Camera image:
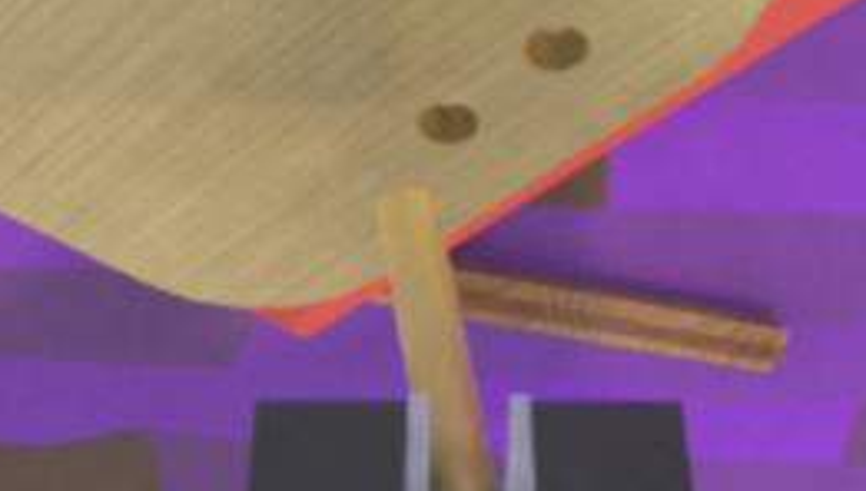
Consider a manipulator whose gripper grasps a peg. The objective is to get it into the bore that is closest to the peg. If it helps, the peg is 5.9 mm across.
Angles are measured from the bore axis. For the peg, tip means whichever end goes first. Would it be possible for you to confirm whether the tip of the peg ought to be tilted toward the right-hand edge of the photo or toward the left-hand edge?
It ought to be tilted toward the right-hand edge.
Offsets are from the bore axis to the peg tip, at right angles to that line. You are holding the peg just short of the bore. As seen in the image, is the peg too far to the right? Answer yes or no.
No
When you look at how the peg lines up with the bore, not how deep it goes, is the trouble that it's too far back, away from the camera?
No
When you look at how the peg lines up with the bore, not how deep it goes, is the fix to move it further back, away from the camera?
Yes
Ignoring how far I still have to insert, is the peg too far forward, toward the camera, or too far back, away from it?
It's too far forward.
